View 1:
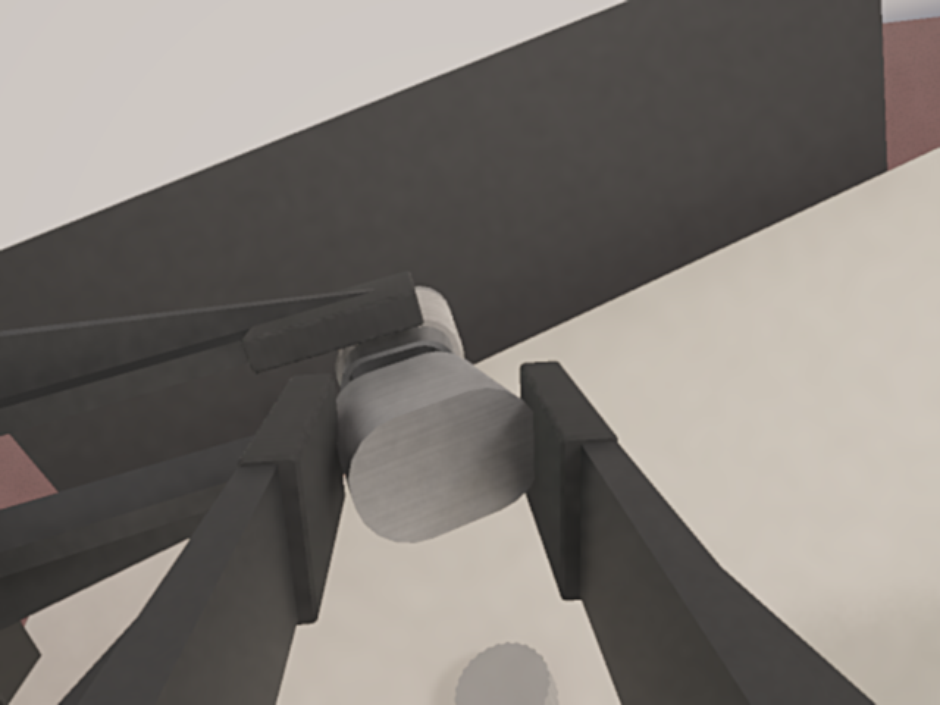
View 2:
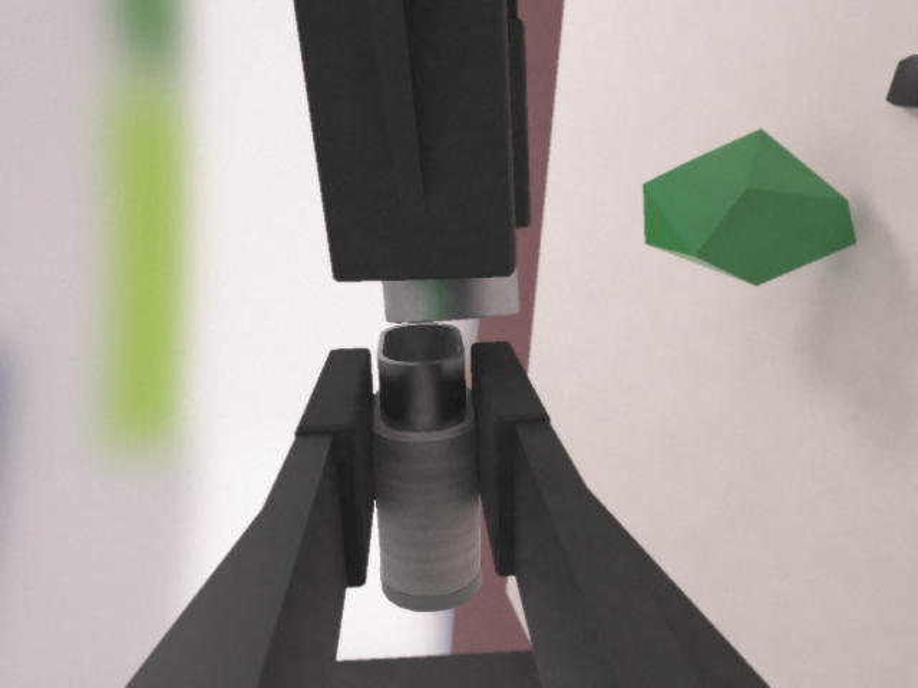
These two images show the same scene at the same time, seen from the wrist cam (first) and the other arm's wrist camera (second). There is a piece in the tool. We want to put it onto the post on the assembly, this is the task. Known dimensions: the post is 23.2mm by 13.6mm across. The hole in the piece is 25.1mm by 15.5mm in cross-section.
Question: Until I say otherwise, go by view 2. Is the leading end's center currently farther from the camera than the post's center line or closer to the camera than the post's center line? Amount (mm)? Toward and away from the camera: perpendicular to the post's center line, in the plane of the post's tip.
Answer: farther, 0.3 mm
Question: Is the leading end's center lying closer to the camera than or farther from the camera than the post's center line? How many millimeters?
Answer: farther, 0.3 mm
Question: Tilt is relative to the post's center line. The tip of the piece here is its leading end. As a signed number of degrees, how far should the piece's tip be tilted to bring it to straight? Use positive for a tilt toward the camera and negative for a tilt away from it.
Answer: -11.7°
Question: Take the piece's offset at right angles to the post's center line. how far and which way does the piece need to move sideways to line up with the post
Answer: 5.2 mm left
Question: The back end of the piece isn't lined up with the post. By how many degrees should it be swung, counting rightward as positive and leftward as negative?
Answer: +2.8°
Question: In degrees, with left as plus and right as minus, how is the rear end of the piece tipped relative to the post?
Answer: +2.8°
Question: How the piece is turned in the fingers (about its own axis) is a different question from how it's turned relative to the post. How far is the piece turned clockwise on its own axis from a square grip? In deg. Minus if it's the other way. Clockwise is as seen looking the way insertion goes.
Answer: -13.1
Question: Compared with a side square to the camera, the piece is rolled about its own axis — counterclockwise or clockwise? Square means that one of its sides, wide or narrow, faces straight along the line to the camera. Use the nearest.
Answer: counterclockwise
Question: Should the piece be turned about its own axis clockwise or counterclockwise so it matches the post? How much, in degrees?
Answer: counterclockwise, 0.7 degrees
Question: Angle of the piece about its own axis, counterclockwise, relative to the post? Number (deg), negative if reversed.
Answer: -0.7
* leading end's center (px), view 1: [410, 413]
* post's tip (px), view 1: [401, 381]
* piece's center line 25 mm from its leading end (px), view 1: [444, 458]
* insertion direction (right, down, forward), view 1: [-0.13, -0.31, 0.94]
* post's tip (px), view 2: [420, 341]
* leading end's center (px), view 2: [451, 315]
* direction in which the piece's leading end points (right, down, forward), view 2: [0.08, 0.99, 0.12]
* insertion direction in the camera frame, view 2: [0.02, 0.95, 0.31]
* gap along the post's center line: 4.2 mm
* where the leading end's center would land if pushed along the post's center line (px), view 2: [452, 339]
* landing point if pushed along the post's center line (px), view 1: [409, 404]
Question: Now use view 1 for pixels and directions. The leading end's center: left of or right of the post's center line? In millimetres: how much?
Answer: right, 1.4 mm
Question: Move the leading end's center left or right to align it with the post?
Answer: left
